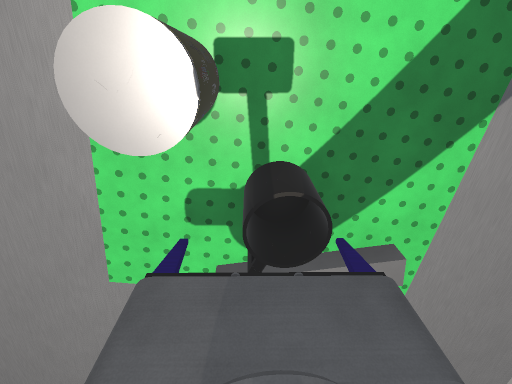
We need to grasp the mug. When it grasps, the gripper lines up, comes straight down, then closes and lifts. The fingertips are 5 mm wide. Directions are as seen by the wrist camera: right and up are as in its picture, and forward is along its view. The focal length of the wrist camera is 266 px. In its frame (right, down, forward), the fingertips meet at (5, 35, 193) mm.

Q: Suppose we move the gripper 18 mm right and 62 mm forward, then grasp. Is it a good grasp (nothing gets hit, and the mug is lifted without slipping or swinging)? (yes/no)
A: yes
